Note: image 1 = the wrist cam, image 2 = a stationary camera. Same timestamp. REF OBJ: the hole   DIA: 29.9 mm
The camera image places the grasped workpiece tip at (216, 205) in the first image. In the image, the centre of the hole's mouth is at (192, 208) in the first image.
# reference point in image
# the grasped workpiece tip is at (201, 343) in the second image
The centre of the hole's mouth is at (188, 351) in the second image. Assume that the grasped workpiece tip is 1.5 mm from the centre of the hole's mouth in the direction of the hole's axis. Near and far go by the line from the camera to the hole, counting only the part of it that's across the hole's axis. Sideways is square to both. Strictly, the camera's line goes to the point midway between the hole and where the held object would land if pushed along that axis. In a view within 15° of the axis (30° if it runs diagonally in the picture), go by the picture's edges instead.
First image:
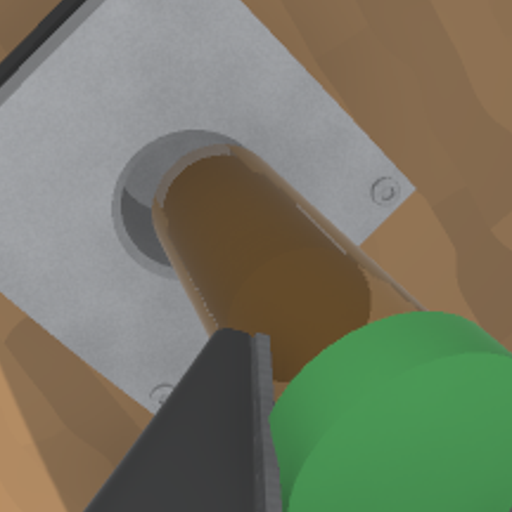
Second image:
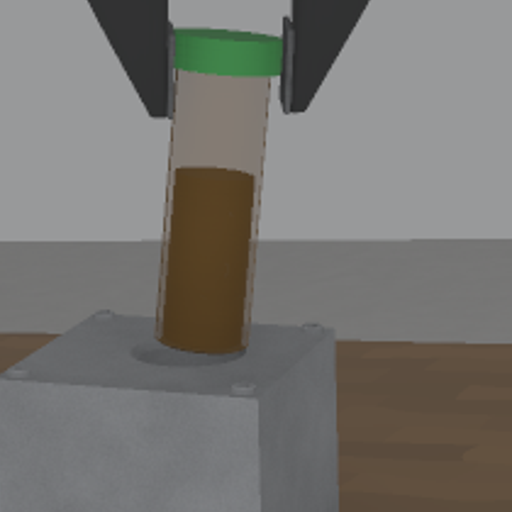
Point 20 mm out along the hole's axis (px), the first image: (206, 242)
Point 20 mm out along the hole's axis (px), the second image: (186, 283)
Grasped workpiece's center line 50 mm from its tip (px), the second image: (215, 173)
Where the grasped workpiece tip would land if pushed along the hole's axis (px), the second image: (201, 348)
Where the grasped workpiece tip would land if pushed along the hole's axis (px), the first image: (215, 203)

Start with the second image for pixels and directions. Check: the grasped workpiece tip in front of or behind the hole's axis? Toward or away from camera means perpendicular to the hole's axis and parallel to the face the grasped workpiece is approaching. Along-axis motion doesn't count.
Behind

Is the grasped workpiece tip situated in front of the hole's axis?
No

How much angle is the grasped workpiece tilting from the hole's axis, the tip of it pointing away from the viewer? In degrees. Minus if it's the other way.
-1.2

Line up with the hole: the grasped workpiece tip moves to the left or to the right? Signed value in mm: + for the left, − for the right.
3.8

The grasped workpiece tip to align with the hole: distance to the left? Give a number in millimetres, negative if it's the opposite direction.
3.8

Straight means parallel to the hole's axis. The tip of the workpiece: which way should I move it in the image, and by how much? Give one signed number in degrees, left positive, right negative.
-6.2°

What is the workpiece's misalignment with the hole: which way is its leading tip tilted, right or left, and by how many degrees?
Left, 6.2 degrees
